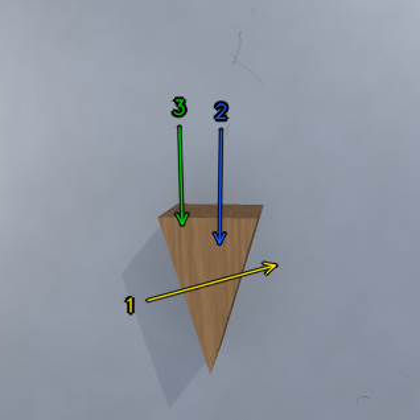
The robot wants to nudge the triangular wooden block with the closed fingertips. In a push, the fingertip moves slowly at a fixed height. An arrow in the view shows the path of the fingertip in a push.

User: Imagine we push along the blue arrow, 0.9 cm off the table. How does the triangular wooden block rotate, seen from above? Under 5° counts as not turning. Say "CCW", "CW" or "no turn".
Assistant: no turn
